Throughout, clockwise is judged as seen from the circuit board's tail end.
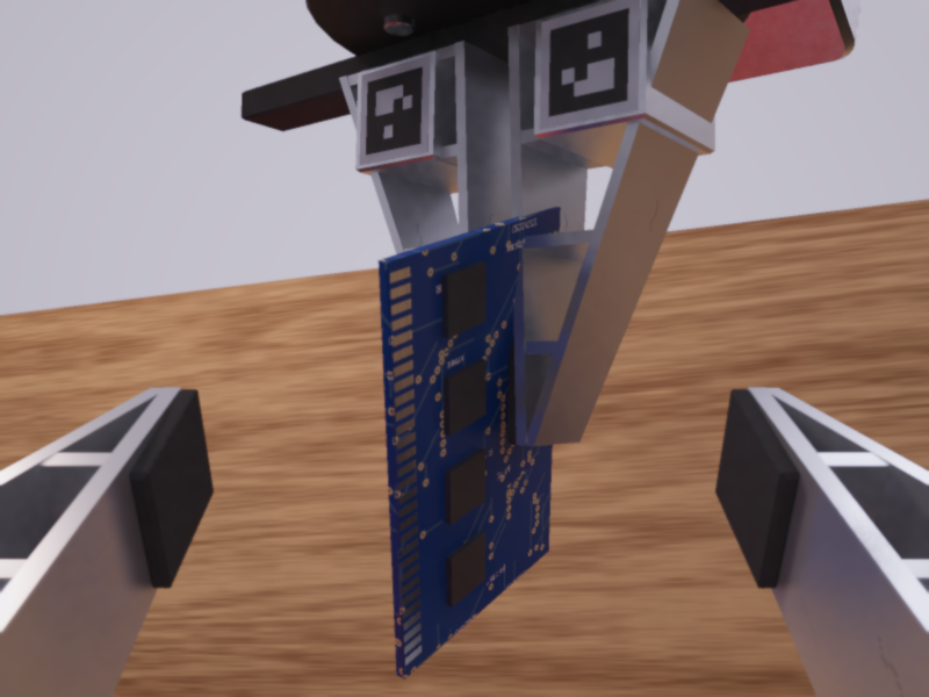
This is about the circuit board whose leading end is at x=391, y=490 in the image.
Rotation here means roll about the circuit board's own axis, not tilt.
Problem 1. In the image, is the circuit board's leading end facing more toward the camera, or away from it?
Toward

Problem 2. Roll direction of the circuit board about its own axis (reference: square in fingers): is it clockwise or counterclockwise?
Counterclockwise

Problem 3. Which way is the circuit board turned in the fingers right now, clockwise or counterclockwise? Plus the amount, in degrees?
13 degrees counterclockwise
